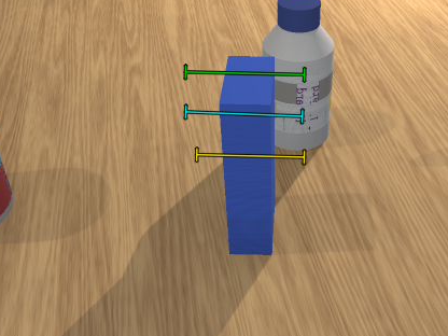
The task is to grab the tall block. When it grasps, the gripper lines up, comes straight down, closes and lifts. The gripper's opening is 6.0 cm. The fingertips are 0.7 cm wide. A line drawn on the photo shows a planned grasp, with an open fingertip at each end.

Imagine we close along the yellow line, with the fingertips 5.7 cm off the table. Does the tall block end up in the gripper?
Yes
